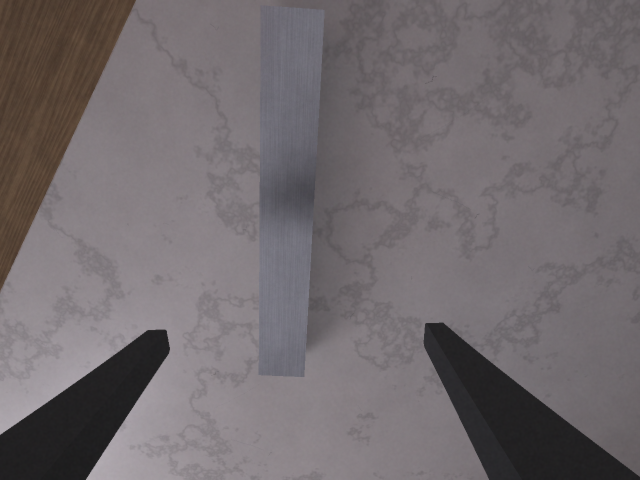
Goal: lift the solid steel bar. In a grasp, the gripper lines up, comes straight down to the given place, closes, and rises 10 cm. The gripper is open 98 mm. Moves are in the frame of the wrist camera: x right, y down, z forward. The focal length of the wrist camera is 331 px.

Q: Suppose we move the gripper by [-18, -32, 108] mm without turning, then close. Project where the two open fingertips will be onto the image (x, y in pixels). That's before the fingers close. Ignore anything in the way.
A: [213, 248] and [350, 244]

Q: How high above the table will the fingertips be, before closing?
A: 31 mm

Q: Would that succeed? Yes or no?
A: No

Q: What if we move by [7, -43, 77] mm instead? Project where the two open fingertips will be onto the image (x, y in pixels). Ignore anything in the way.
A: [237, 232] and [396, 228]

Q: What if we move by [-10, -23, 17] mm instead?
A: [162, 274] and [387, 269]

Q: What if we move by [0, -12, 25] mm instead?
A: [193, 297] and [407, 292]

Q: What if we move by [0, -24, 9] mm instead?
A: [178, 273] and [417, 267]

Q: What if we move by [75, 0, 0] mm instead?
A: [365, 339] and [621, 333]

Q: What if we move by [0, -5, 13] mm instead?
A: [182, 318] and [414, 312]

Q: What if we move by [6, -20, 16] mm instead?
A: [199, 281] and [426, 275]

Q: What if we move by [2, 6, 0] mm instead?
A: [172, 354] and [428, 347]
